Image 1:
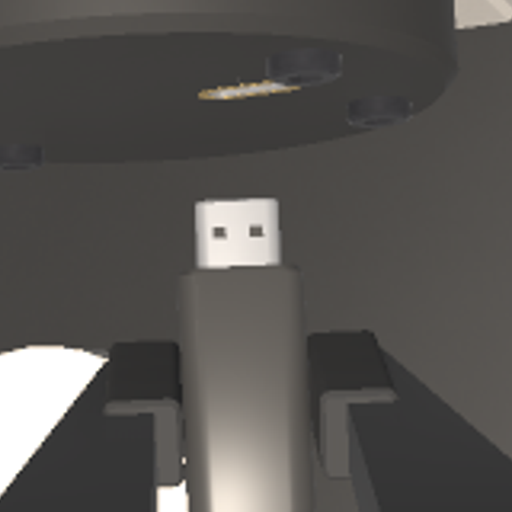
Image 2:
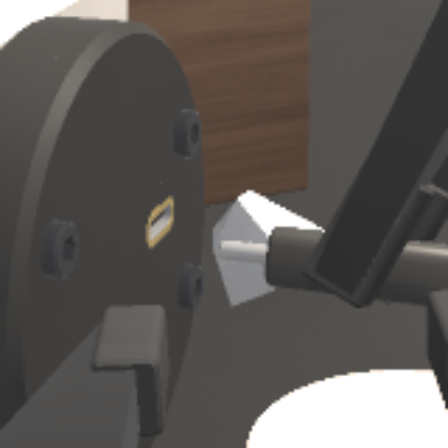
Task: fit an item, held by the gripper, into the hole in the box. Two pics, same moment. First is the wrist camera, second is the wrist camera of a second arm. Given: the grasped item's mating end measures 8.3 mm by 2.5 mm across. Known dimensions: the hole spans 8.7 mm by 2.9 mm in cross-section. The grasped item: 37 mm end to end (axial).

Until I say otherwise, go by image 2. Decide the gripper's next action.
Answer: Turn the item 23° anticlockwise, as seen from its back end. Shift the item 3 mm toward the top of the picture and 2 mm away from the viewer. Then slide it straight in.

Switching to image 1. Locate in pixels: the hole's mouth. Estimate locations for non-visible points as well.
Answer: x=249, y=90

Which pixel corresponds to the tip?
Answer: x=236, y=200

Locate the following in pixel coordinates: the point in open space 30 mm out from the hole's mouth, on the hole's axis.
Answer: x=264, y=392

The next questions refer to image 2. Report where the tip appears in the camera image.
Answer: x=227, y=249

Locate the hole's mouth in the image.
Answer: x=160, y=221

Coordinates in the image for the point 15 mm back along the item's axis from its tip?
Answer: x=336, y=263

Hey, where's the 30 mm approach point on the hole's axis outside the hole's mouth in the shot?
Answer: x=374, y=246

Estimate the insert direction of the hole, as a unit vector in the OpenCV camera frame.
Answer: [-0.94, -0.11, 0.32]

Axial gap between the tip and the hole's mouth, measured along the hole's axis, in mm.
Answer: 11 mm

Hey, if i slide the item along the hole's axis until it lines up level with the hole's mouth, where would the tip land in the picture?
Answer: x=153, y=240

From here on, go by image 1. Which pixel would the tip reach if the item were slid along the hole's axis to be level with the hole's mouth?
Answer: x=231, y=96

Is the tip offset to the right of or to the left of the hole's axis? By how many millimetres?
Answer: Left, 2 mm

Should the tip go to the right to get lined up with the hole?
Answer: Yes
